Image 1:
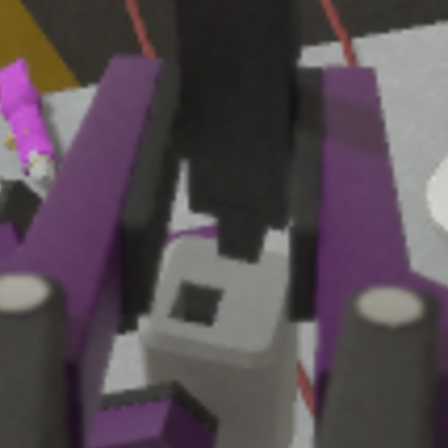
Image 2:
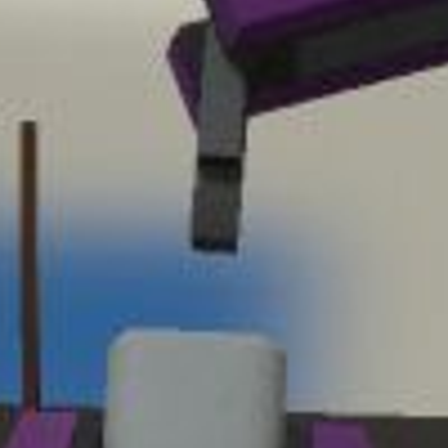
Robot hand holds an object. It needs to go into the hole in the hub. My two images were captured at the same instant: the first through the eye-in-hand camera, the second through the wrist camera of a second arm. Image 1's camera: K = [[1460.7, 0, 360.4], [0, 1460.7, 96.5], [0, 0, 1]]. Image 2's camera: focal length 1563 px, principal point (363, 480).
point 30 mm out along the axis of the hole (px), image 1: (189, 144)
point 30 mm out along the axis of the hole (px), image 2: (235, 56)
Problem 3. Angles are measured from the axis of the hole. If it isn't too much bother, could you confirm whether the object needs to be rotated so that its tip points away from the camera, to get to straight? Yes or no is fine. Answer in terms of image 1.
No
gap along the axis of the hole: 12 mm
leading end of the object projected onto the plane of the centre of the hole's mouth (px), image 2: (207, 359)
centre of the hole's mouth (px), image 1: (197, 303)
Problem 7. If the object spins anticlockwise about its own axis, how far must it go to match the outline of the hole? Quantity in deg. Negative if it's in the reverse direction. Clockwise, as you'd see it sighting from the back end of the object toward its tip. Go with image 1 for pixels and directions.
+1
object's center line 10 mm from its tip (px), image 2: (221, 153)
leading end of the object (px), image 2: (213, 246)
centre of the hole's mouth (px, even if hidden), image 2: (221, 346)
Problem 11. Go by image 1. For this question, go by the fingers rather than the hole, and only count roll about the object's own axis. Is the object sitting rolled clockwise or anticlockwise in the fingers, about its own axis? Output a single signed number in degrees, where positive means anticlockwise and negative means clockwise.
-12
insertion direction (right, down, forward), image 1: [-0.06, 0.66, 0.75]
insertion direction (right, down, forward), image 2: [-0.03, 0.98, -0.18]
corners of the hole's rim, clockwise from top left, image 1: (181, 281), (224, 289), (212, 326), (169, 317)
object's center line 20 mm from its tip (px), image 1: (241, 137)
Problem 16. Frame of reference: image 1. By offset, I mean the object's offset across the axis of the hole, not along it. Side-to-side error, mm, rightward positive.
6 mm
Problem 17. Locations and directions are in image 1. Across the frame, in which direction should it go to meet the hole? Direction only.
left
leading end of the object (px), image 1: (243, 244)
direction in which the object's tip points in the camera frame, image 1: [-0.05, 0.64, 0.77]
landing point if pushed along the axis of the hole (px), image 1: (243, 302)
